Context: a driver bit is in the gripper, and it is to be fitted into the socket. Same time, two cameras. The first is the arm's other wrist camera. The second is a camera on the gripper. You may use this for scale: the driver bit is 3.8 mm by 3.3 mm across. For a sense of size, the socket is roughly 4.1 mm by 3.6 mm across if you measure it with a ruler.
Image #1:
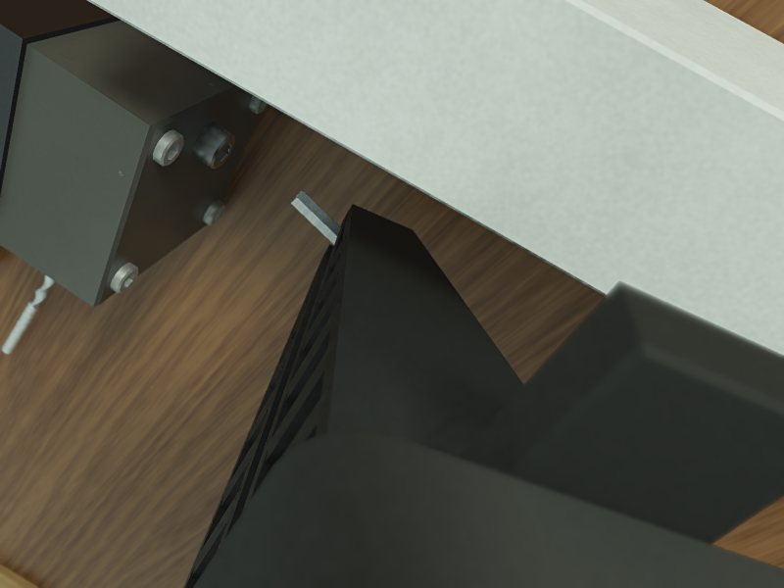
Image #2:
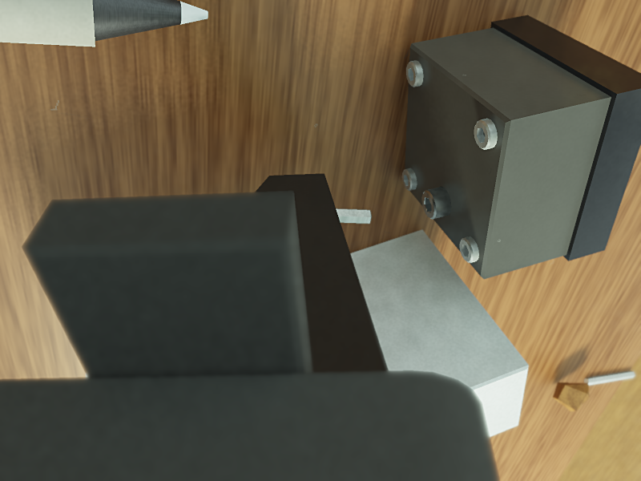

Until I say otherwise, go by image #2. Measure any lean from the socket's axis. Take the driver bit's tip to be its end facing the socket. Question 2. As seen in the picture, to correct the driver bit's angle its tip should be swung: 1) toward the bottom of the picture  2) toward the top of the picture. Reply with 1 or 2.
2
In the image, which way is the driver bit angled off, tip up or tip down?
Tip down
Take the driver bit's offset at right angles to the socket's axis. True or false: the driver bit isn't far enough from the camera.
False
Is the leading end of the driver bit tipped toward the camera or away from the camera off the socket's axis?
Away
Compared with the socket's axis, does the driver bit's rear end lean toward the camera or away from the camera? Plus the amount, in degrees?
Toward, 6°
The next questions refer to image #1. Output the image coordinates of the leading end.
[296, 195]
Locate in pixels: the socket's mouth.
[224, 152]
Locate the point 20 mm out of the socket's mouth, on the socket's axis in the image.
[313, 211]
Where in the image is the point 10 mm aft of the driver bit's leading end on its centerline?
[334, 232]
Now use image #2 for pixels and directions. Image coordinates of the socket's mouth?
[427, 205]
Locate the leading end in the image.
[369, 216]
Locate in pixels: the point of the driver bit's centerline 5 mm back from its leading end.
[350, 215]
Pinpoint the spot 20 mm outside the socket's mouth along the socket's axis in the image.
[354, 224]
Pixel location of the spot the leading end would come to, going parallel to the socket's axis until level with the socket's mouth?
[425, 202]
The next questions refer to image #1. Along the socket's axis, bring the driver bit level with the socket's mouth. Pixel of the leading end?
[228, 150]
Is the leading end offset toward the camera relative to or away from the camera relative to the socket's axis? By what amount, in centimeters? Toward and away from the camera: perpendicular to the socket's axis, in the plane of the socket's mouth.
Away, 0.12 cm
